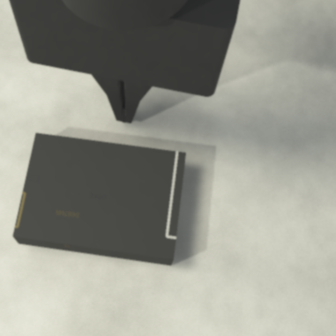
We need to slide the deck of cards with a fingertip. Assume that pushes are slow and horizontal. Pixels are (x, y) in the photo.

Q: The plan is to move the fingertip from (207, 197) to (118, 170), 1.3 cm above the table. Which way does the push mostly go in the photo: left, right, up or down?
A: left

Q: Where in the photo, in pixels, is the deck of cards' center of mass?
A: (102, 198)

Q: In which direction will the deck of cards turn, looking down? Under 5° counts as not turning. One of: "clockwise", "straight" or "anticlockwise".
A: anticlockwise
